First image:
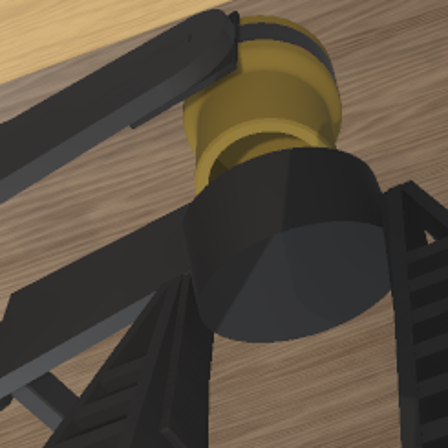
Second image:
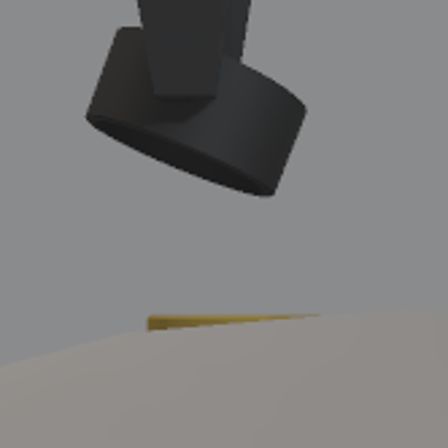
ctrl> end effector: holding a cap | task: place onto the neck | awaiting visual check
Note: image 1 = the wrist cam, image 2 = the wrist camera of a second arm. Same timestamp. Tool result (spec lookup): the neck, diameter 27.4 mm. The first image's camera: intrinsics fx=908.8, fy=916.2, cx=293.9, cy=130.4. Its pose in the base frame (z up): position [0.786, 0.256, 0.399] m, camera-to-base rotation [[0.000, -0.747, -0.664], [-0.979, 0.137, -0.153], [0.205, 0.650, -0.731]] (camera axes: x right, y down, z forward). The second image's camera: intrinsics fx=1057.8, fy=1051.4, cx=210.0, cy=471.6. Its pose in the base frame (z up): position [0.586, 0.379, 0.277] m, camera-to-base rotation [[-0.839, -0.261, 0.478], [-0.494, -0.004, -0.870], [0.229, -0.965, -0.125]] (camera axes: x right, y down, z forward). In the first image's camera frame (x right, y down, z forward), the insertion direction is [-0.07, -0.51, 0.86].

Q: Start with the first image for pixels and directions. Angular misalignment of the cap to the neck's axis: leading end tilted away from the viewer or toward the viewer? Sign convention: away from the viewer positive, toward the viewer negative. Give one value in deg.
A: -19

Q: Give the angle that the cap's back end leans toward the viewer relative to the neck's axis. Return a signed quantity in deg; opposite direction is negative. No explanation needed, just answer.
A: -19
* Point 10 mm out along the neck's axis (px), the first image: [271, 215]
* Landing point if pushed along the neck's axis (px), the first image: [273, 132]
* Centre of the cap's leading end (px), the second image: [179, 158]
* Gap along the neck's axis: 24.3 mm
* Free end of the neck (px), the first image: [268, 183]
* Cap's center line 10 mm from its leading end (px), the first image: [297, 265]
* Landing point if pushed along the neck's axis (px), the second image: [180, 315]

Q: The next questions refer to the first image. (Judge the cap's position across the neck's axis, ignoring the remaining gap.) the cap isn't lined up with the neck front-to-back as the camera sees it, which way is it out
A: forward, toward the camera

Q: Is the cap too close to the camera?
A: Yes.

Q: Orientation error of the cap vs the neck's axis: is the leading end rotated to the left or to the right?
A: Left
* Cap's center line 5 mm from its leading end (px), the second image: [191, 128]
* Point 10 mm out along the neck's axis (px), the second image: [237, 249]
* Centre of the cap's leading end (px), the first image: [281, 212]
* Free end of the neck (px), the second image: [236, 315]

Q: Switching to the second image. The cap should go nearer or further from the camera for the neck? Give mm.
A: Nearer, 6.7 mm.

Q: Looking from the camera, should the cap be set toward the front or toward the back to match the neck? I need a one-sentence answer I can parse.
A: It should be set toward the front.
